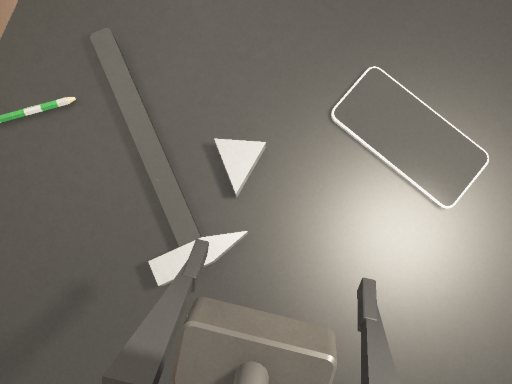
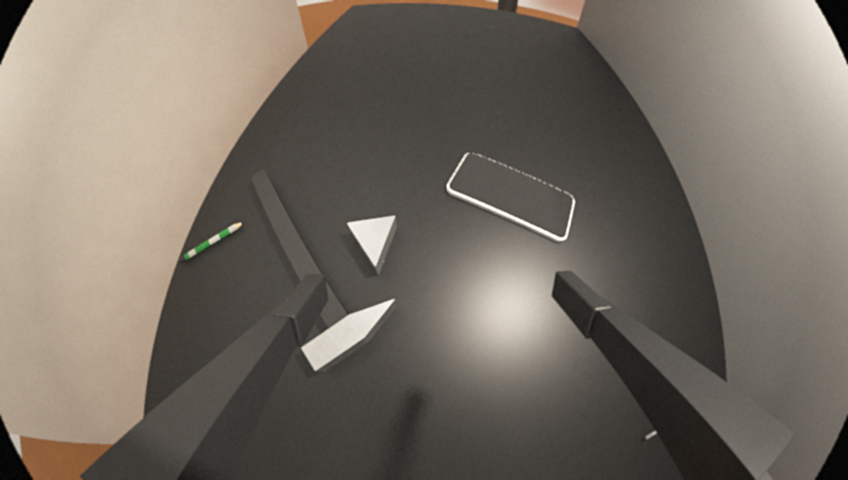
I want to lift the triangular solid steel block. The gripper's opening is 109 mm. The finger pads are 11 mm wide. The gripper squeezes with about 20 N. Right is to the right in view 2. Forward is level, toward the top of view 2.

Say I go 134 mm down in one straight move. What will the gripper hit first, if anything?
The hammer
